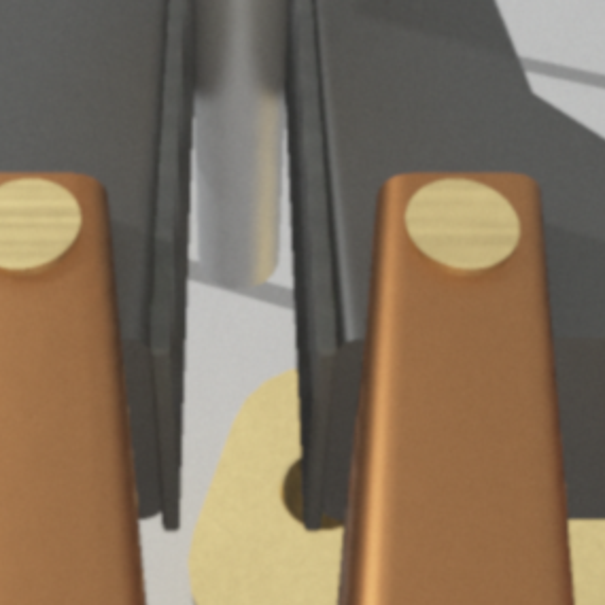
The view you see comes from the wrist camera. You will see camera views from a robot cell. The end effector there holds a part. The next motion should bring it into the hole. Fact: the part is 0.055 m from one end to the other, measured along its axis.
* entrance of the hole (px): [323, 487]
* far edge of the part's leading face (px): [239, 222]
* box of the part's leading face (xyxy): [198, 222, 279, 288]
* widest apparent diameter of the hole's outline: 82 px
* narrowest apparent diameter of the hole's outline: 77 px
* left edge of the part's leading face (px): [198, 254]
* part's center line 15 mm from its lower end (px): [239, 115]
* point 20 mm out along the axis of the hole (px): [325, 370]
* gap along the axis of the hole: 39 mm
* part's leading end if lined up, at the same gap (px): [329, 232]
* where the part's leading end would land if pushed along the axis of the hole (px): [251, 508]
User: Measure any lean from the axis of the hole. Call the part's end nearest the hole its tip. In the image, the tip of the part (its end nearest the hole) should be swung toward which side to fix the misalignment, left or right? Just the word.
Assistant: right
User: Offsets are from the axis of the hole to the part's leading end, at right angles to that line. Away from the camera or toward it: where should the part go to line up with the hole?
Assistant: Away from it
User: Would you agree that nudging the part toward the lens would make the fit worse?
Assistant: Yes
